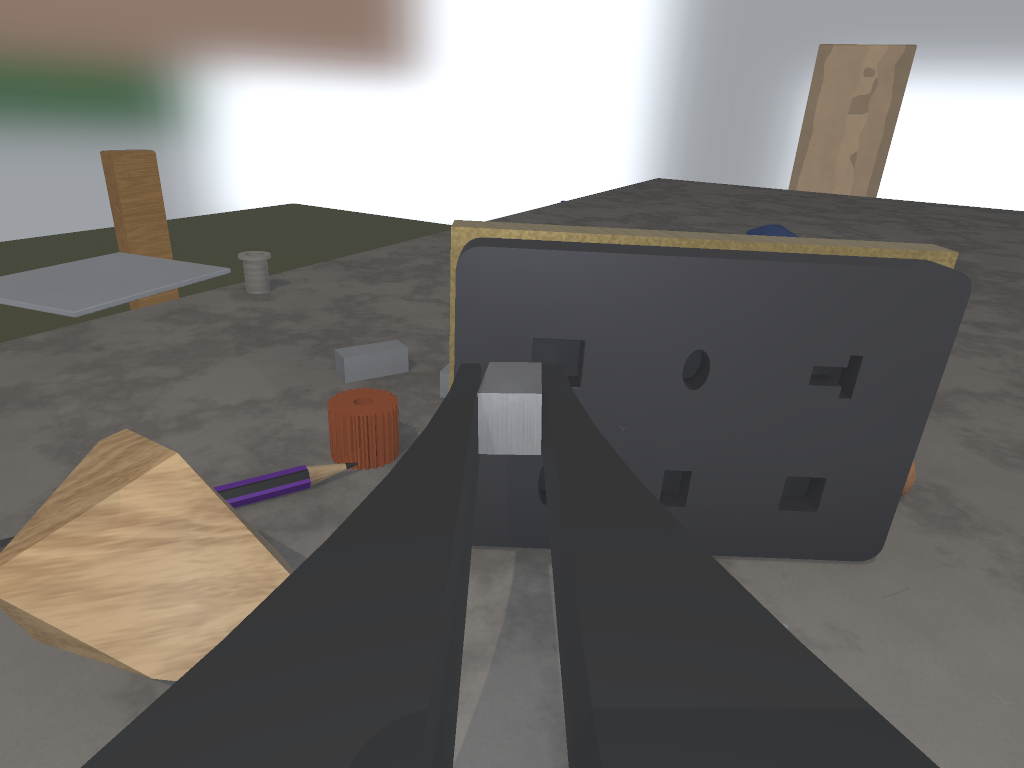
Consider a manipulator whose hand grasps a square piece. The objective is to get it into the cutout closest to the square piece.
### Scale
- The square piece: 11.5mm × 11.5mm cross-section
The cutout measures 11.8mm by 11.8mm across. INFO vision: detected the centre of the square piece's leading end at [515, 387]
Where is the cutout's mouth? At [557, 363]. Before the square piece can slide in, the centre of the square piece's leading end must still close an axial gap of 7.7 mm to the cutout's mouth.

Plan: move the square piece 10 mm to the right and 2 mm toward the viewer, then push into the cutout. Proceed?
Not yet. Swing the square piece's tail end 10° away from the viewer, pivoting on its tip. Roll it 3° clockwise, as seen from its tail end. Then make that move, and guide it straight in.
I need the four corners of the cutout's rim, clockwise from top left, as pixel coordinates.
[534, 338], [584, 341], [580, 387], [530, 385]
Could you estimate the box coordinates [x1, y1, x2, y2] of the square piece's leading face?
[489, 361, 541, 412]
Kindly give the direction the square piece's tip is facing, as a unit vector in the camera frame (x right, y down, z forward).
[0.04, -0.23, 0.97]
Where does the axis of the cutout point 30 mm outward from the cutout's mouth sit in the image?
[567, 421]
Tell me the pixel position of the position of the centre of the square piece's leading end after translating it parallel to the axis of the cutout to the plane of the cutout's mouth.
[515, 374]
